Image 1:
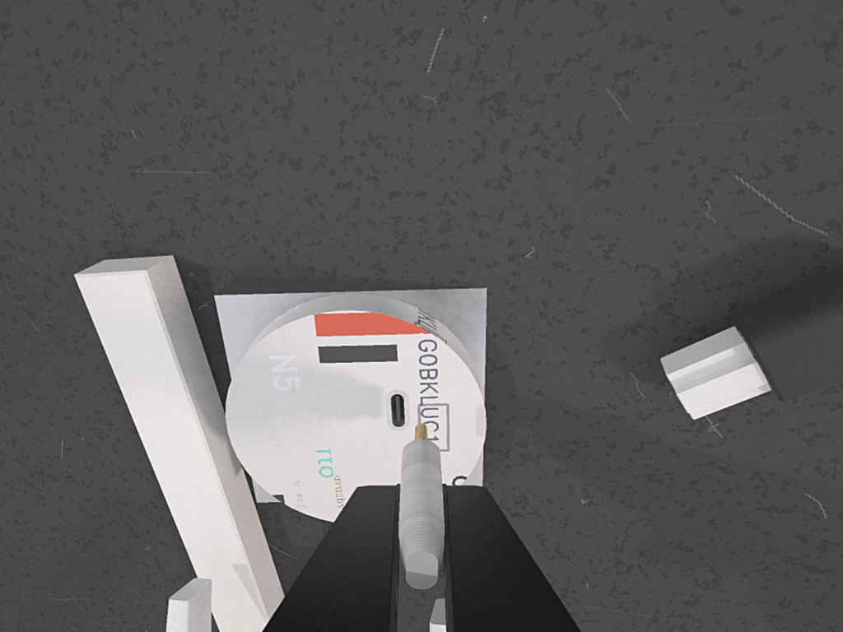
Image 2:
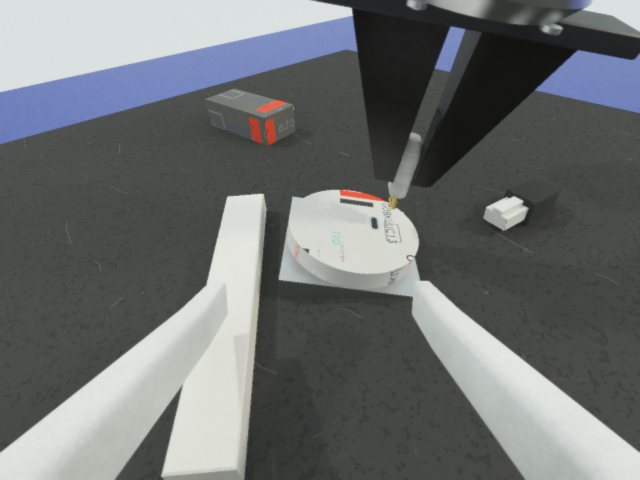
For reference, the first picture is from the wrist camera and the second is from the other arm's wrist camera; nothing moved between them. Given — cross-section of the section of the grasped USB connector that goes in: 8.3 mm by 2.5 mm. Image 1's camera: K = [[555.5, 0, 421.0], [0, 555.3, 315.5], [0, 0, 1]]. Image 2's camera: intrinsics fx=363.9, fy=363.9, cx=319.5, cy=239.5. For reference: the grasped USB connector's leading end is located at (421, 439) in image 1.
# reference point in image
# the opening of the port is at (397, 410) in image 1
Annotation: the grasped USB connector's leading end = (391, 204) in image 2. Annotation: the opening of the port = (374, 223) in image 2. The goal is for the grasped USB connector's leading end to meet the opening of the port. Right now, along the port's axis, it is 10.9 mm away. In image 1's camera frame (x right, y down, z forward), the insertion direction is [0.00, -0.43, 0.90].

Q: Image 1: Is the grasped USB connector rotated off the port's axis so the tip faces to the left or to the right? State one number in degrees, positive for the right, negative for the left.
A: 0
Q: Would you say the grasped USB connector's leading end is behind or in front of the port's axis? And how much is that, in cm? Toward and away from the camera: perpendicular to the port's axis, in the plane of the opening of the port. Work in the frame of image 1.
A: 0.08 cm in front
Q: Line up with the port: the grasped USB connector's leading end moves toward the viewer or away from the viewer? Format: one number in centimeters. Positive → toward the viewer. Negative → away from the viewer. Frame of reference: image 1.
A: -0.08
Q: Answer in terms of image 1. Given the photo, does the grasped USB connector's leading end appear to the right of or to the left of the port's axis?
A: Right
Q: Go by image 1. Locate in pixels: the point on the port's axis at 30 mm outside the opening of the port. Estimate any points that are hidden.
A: (390, 513)
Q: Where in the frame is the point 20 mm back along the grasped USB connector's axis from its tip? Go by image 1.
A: (421, 514)
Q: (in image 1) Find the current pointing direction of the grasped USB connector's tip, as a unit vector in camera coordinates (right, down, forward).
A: [0.00, -0.42, 0.91]
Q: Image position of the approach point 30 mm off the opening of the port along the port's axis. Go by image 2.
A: (392, 164)
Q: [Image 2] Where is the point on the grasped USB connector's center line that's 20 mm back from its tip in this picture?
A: (405, 163)
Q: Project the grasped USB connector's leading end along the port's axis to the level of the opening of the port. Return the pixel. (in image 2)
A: (385, 224)
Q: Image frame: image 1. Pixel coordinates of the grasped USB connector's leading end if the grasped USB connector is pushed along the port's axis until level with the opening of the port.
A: (421, 408)
